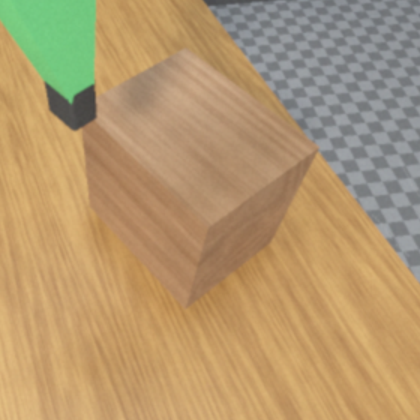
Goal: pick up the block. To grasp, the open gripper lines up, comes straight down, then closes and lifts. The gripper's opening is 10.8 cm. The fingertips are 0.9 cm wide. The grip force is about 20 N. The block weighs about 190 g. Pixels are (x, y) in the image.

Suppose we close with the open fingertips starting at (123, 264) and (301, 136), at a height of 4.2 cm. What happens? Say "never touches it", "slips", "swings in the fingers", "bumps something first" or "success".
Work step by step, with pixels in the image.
Way in: clear.
The fingers overlap it by 2.9 cm from their tips.
Width at the pads: 5.8 cm
Once gripped, the pads press on it head-on.
Weight: about 190 g
Center of mass: (185, 181), 1.8 cm horizontally from the middle of where it's gripped
The pads can hold that.
Answer: success
